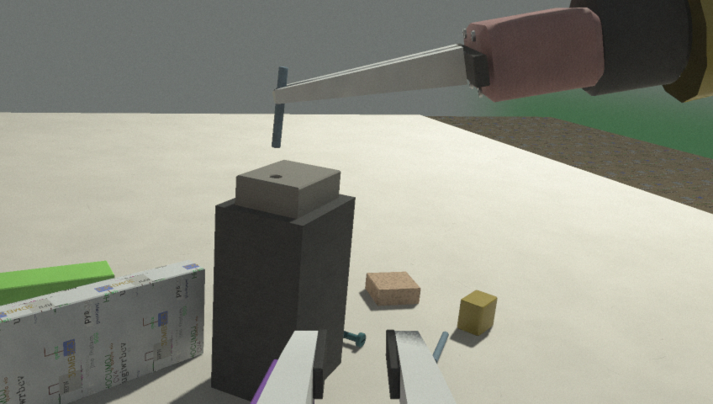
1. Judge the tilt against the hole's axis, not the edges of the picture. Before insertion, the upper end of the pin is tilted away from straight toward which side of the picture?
Right
